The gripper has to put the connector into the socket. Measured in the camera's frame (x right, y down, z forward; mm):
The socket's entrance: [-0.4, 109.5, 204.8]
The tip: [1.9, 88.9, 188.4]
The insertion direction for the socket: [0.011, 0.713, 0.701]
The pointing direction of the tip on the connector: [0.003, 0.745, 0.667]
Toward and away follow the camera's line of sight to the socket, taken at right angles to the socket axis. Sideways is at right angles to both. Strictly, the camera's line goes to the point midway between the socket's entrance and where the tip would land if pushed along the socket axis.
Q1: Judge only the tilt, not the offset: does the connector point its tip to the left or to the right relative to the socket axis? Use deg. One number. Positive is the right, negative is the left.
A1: -0.5

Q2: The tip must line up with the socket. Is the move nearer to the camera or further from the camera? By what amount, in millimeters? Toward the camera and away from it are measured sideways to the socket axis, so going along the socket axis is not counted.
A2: Nearer, 3 mm

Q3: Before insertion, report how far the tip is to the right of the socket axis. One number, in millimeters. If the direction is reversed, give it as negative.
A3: +3

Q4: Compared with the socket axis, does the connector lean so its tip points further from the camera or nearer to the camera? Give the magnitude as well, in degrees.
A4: Nearer, 2.7°
